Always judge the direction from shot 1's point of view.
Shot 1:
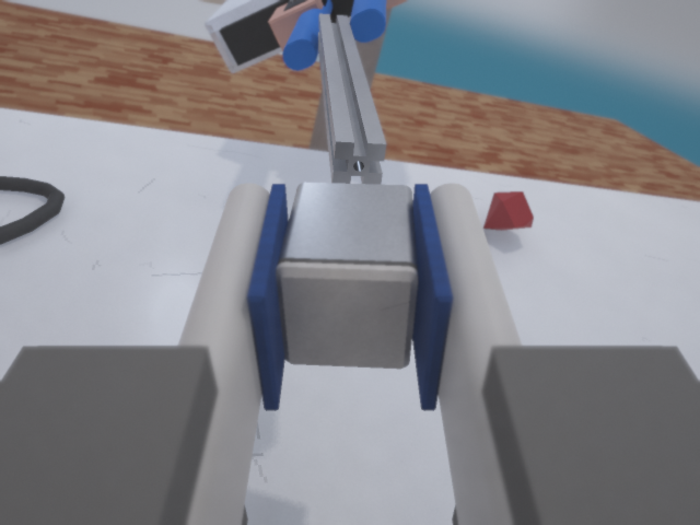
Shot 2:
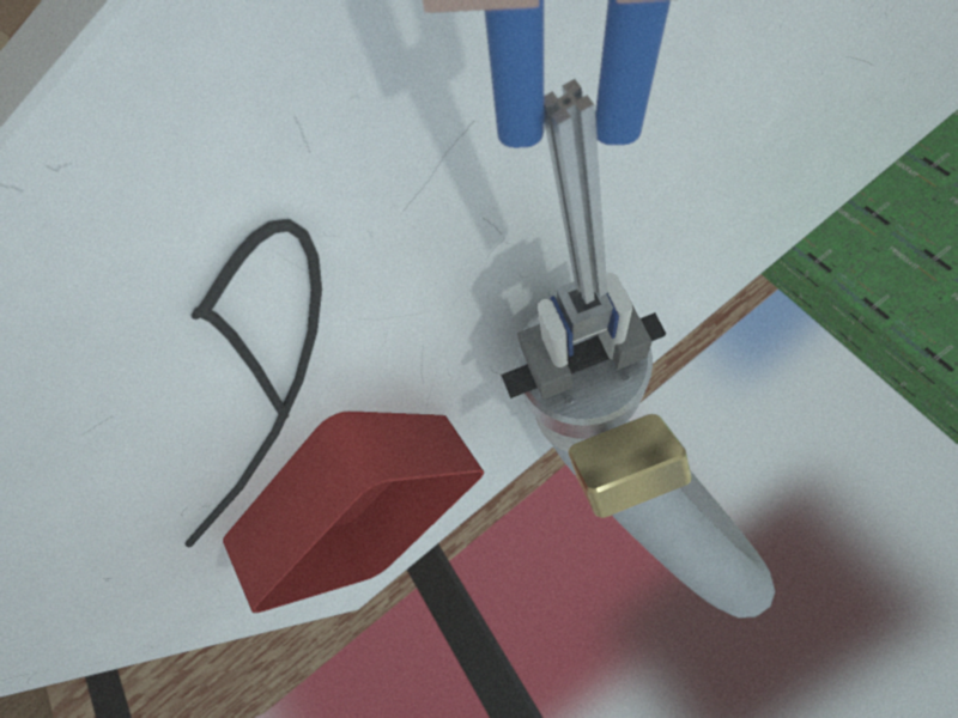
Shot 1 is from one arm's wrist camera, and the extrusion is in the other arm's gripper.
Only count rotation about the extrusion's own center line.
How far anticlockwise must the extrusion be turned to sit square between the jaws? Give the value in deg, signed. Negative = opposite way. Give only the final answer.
28.4
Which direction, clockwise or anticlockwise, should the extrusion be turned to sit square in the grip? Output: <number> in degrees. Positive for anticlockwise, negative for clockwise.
28.4
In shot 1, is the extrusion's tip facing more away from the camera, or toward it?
toward
